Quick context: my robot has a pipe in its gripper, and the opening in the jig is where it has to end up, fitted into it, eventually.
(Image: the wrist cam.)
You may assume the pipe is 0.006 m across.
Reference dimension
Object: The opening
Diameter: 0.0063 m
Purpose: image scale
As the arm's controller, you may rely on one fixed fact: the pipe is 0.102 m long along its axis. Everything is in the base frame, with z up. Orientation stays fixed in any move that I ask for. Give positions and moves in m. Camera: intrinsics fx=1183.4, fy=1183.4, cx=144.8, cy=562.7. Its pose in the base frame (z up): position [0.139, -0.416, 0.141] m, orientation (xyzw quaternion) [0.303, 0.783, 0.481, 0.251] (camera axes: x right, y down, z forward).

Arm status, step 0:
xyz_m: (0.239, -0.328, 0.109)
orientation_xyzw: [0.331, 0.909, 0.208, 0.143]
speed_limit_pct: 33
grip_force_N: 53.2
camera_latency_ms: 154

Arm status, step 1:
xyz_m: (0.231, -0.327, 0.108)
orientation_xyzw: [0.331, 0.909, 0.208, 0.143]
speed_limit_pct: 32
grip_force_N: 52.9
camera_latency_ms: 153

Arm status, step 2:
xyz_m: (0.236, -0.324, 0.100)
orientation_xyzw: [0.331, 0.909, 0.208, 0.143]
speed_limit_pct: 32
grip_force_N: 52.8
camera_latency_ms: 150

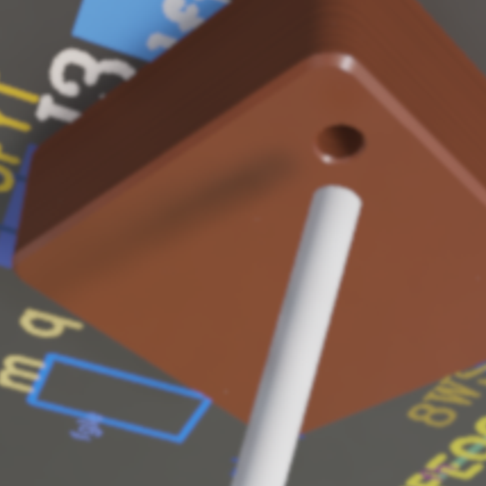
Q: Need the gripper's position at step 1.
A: (0.231, -0.327, 0.108)

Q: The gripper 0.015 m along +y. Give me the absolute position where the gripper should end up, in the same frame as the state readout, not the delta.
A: (0.236, -0.309, 0.100)
